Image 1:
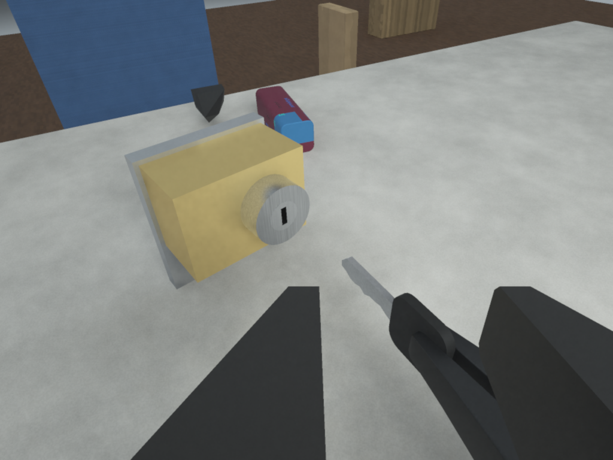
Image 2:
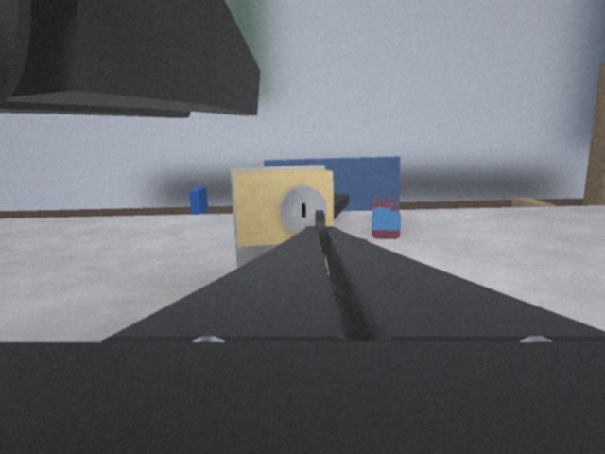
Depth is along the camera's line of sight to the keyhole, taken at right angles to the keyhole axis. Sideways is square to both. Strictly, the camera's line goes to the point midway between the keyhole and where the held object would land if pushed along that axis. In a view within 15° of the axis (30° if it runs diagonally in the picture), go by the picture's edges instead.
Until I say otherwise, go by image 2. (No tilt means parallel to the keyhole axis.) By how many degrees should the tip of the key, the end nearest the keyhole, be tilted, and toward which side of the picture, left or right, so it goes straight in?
10° to the left
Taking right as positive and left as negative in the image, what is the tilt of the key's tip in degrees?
10°
